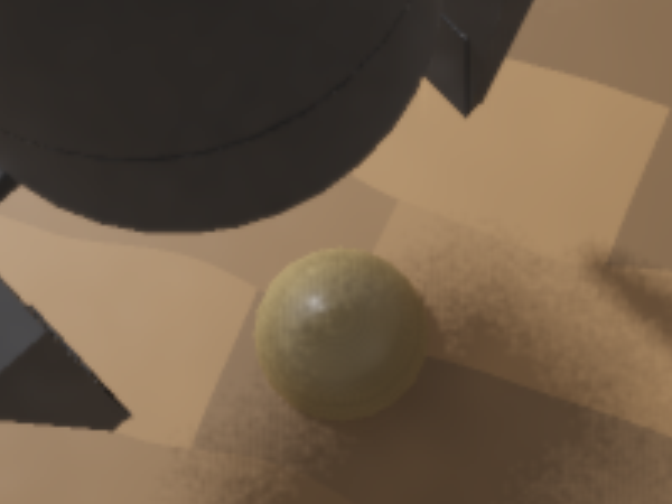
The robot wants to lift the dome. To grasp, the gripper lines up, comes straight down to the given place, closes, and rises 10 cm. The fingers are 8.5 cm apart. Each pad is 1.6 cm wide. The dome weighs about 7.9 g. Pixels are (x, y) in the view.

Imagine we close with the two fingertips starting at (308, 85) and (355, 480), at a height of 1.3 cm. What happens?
It slips out of the fingers as they lift.
